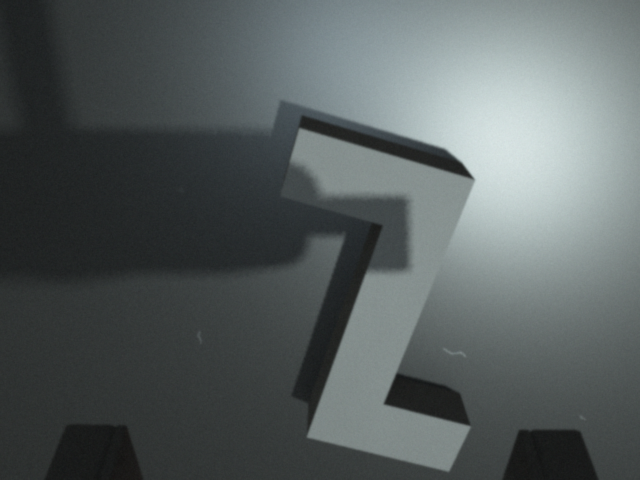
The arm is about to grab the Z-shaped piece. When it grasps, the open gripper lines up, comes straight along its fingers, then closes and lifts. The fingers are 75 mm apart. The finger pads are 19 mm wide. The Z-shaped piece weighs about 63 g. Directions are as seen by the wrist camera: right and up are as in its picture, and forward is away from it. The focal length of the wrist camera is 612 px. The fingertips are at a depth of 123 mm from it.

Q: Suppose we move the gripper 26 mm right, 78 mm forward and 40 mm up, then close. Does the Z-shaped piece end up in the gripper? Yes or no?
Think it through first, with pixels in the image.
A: Open fingertips: [285, 249] and [514, 251]
Their height above the table: 9 mm
Way in: clear.
The fingers overlap it by 13 mm from their tips.
Width at the pads: 27 mm
Once gripped, the pads press on it head-on.
Weight: about 63 g
Center of mass: [380, 306]
The pads can hold that.
Answer: Yes

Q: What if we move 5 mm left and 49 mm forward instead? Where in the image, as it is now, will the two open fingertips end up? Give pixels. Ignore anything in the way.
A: [172, 392] and [437, 394]

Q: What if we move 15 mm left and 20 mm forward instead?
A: [97, 422] and [416, 426]

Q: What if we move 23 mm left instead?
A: [24, 452] and [395, 457]

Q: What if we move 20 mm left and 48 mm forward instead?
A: [115, 393] and [383, 396]
